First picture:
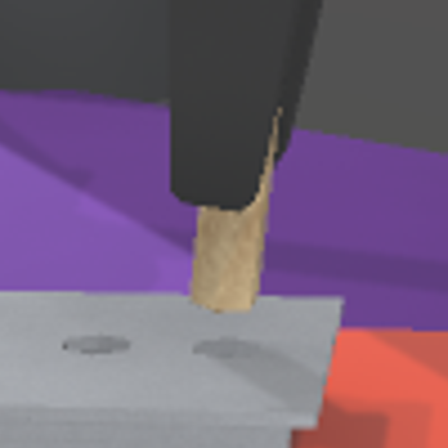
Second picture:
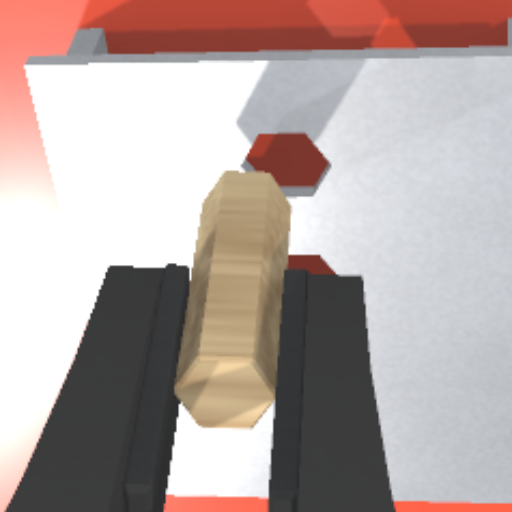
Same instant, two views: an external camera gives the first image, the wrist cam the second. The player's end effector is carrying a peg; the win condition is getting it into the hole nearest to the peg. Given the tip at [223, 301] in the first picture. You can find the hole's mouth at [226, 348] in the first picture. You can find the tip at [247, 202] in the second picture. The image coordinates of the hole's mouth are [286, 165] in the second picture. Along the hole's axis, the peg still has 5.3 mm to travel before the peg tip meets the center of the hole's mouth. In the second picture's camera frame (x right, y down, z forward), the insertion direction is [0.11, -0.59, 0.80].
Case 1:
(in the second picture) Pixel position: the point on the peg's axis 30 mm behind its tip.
[225, 391]

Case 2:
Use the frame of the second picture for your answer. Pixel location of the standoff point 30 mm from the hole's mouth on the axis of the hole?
[245, 367]

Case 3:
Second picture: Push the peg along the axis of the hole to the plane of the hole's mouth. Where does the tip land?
[254, 172]

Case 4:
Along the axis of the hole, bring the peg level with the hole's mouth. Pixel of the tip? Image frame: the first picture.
[222, 340]

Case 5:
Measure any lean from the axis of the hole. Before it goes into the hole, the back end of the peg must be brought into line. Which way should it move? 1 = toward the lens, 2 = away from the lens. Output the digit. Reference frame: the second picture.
2

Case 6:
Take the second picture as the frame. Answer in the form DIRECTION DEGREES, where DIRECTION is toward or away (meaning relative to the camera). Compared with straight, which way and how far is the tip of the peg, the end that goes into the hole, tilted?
away 7

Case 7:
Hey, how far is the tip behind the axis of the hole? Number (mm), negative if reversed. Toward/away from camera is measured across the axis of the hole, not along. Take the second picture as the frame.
1.8

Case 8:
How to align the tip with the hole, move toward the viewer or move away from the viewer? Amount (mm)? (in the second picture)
Toward, 1.8 mm

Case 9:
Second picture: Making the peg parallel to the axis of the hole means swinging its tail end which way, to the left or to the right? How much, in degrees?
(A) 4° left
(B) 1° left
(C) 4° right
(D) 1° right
A

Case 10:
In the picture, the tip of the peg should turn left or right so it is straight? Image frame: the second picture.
right

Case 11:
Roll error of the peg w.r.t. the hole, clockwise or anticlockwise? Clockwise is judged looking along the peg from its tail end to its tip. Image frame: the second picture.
Clockwise

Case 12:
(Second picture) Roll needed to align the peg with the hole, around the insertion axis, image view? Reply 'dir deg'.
ccw 7

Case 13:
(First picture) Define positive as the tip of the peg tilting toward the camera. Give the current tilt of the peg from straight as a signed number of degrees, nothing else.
-6

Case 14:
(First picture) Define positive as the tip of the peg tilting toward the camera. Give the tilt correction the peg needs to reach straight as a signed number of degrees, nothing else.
6

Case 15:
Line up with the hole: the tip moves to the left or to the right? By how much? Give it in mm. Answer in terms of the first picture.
Right, 0.5 mm
